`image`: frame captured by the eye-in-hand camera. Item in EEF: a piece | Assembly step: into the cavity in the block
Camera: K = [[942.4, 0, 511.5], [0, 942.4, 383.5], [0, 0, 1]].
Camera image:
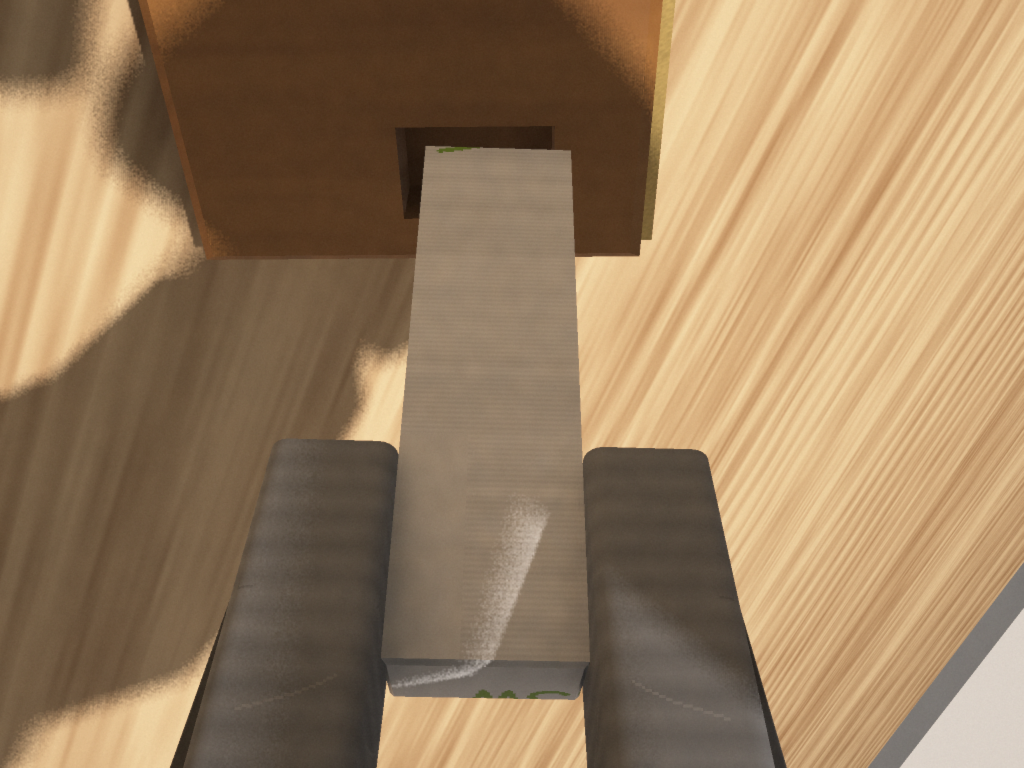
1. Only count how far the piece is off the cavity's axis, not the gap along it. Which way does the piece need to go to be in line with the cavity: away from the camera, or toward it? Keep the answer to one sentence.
It needs to go away from the camera.
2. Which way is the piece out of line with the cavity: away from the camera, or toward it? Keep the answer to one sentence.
It is out of line toward the camera.
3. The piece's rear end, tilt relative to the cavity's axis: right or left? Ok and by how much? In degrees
Right, 1 degree
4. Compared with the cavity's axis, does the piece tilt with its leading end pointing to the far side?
No
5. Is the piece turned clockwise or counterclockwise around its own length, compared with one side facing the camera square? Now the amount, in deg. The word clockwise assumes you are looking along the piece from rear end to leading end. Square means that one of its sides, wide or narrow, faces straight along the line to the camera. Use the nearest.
0 degrees
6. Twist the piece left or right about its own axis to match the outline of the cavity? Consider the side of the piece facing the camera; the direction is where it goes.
Left
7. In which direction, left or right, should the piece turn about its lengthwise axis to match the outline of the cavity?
Left
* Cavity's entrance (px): [476, 174]
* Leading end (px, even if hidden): [497, 176]
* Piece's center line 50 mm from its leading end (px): [487, 602]
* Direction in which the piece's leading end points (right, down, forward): [0.01, -0.83, 0.56]
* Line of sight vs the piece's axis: 44 degrees
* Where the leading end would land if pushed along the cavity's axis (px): [498, 135]
